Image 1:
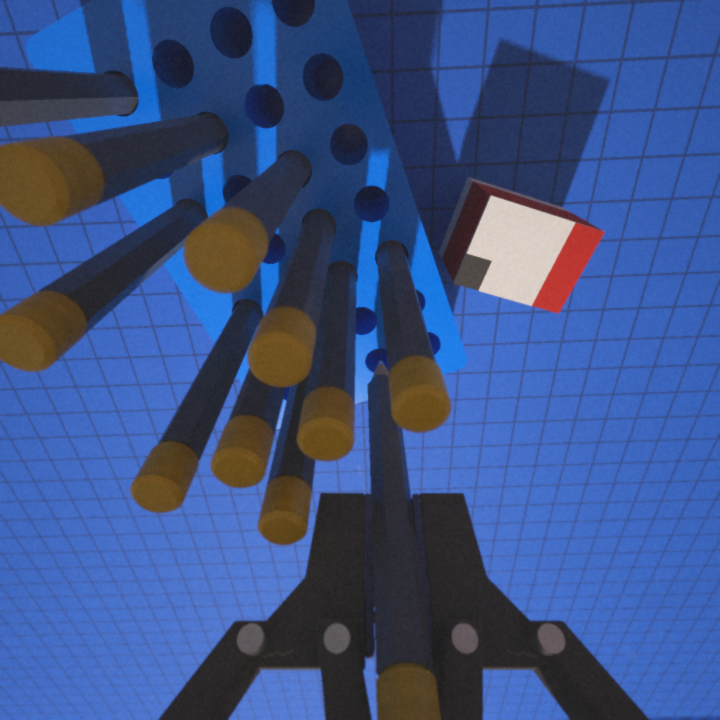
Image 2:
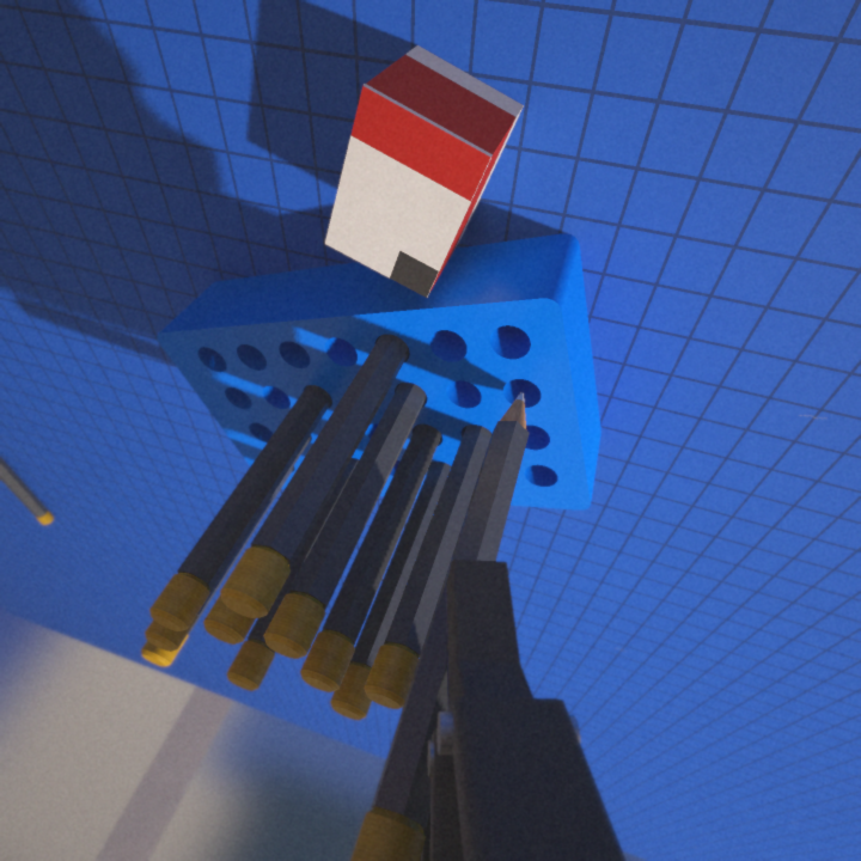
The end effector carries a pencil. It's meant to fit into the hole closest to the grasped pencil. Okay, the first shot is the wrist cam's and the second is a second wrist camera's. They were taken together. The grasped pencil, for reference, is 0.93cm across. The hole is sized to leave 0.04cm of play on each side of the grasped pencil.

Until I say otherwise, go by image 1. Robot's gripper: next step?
It's lined up and straight, so slide it straight in.
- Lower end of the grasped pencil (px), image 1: [380, 361]
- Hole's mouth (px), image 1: [379, 361]
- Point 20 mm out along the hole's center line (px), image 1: [382, 395]
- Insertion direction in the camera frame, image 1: [0.00, -0.51, 0.86]
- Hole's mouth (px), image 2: [521, 393]
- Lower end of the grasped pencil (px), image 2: [521, 394]
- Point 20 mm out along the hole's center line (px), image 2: [505, 448]
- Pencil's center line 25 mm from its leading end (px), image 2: [501, 464]
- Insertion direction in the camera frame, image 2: [0.31, -0.70, 0.65]
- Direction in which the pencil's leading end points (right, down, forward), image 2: [0.30, -0.70, 0.65]
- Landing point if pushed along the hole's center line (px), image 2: [522, 393]
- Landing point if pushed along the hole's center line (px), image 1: [380, 361]
